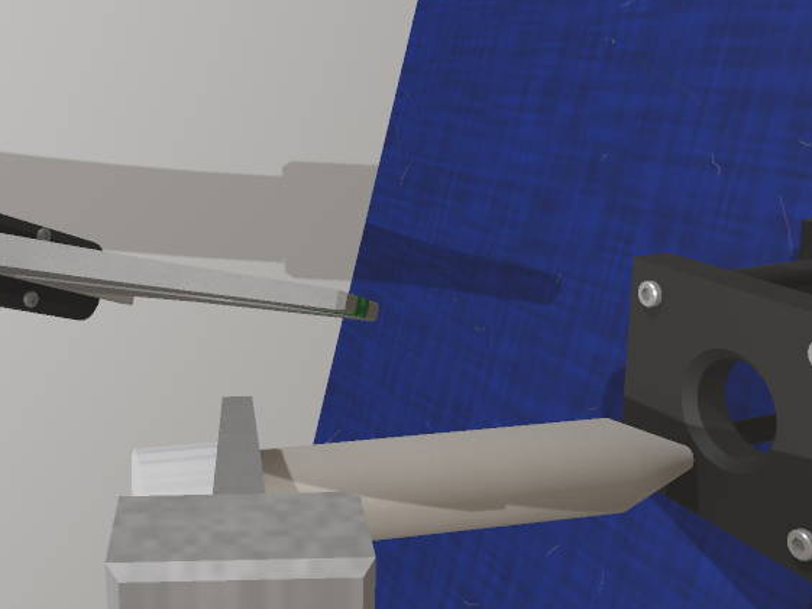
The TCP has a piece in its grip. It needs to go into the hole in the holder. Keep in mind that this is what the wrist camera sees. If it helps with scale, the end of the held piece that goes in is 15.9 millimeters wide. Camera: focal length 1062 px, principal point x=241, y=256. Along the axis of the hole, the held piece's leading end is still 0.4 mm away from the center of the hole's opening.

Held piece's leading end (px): x=686, y=457
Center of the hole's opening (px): x=726, y=410
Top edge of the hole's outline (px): x=711, y=360
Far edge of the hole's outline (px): x=691, y=418
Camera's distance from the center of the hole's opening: 19.3 cm
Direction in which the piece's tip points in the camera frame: [0.98, -0.05, 0.20]
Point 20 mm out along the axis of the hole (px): x=626, y=428
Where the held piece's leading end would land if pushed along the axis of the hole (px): x=688, y=457
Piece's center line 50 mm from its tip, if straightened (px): x=431, y=507
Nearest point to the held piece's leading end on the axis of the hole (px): x=724, y=411

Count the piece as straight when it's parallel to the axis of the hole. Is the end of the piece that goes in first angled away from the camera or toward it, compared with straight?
toward

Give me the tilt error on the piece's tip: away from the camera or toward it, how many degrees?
Toward the camera, 7°

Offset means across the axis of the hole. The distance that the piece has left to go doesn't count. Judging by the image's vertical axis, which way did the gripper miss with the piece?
Down

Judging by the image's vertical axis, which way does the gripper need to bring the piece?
Up

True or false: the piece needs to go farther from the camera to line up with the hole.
False

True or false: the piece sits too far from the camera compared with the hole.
True

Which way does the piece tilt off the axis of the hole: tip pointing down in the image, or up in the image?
Down

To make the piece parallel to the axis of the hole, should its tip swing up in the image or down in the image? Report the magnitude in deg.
Up, 4°
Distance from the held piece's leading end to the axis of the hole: 13.4 mm
